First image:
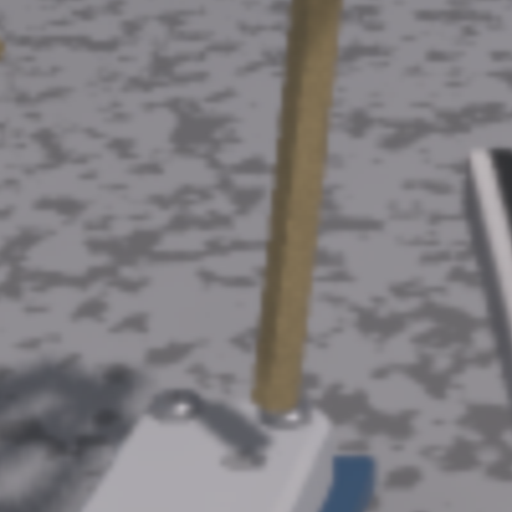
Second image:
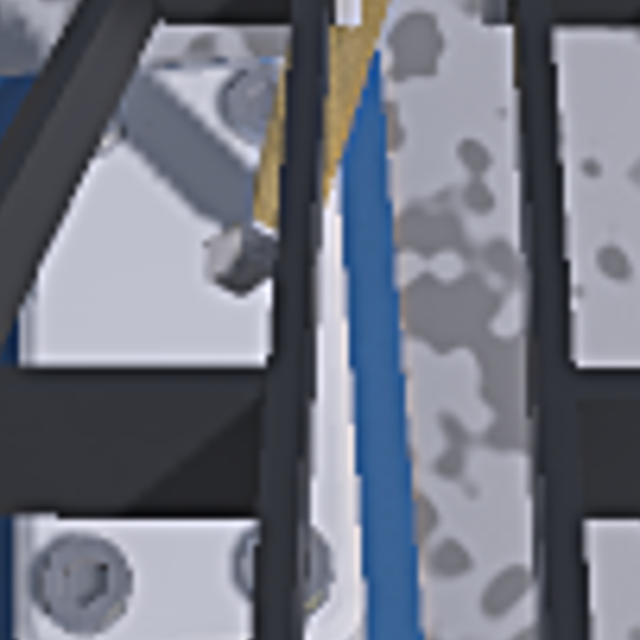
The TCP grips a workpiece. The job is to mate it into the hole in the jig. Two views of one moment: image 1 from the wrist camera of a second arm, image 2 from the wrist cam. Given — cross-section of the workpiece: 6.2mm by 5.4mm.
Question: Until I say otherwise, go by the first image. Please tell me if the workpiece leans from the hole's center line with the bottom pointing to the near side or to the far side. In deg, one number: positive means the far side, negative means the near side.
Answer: 4
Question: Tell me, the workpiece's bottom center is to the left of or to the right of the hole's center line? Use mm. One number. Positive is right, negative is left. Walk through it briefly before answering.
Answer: Bottom at x=274, y=403, hole at x=243, y=460
Gap along the axis ≈ 7.9 mm
Pushed straight in, it lands at x=276, y=459
Its miss has a component of 33.2 px right
Scale that way ≈ 7.88 px/mm
Offset = 33.2 / 7.88 = 4.2 mm
Answer: 4.2
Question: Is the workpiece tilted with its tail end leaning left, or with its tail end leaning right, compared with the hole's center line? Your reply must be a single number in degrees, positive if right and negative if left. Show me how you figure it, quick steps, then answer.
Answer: Bottom at x=274, y=403
50 mm back along its center line: x=314, y=27
If it were straight, that would be at x=256, y=17
The difference has a component of 56.6 px right
At about 8.53 px/mm, that's 56.6 / 8.53 = 6.6 mm
Its tail end leans asin(6.6 / 50) = 8° that way, so its bottom points left
Answer: 8
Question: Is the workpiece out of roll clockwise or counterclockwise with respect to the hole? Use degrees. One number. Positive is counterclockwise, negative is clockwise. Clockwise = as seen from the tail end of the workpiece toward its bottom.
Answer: -4
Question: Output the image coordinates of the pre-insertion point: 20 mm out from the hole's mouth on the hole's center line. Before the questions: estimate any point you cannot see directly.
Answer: x=236, y=315
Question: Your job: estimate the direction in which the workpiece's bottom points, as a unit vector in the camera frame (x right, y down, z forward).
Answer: [-0.05, 0.92, 0.38]
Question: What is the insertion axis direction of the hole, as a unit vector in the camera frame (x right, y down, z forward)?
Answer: [0.07, 0.95, 0.30]
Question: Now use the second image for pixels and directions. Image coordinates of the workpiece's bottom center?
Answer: x=286, y=202
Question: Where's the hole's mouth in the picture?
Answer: x=240, y=258
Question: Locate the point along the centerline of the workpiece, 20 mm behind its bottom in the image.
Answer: x=316, y=96
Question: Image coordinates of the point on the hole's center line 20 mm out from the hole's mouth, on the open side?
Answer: x=225, y=151
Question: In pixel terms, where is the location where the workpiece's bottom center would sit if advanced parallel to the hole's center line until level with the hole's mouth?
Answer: x=290, y=243
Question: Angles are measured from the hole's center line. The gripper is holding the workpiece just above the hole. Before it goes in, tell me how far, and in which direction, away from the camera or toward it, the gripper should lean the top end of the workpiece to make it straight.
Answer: 3 degrees, away from the camera
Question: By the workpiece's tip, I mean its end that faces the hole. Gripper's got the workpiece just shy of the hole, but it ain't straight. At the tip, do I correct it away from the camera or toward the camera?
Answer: Toward
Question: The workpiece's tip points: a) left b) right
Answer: a
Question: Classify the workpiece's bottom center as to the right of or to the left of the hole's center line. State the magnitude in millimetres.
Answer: 4.1 mm right
